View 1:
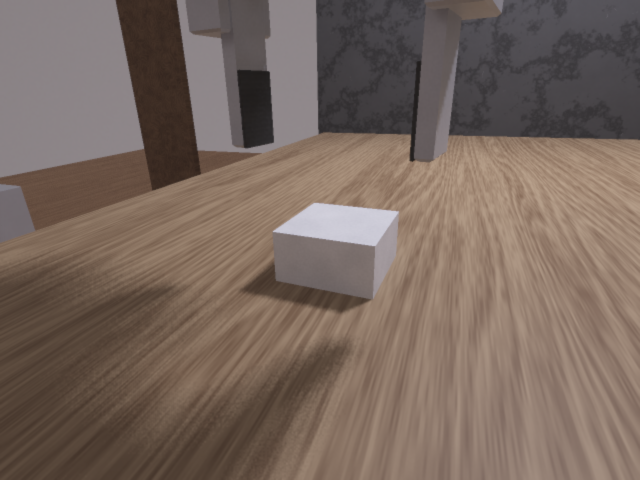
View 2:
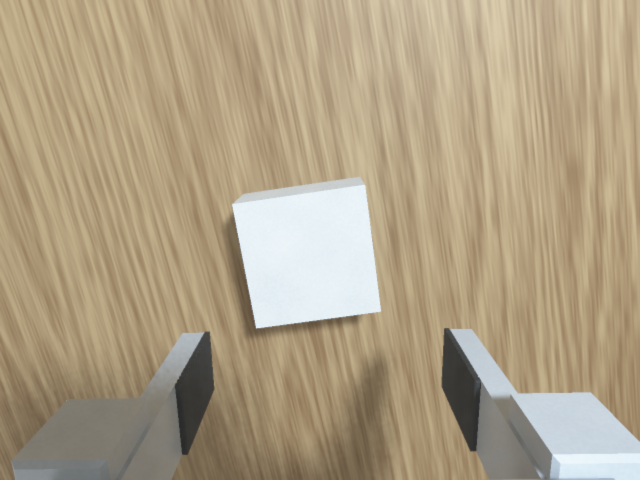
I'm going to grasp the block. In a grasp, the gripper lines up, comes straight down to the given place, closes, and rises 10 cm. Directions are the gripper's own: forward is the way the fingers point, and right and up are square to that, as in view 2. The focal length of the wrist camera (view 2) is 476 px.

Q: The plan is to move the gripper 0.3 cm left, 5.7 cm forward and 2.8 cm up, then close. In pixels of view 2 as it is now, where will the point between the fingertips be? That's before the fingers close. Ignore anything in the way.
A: [318, 228]

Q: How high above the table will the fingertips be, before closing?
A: 0.5 cm

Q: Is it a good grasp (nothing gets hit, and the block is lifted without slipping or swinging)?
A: Yes

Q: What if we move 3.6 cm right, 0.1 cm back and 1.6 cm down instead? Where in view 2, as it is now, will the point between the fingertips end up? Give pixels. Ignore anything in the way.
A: [445, 404]

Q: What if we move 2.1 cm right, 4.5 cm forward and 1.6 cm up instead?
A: [380, 265]

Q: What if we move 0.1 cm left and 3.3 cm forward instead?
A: [323, 316]

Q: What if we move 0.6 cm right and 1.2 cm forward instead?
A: [345, 340]
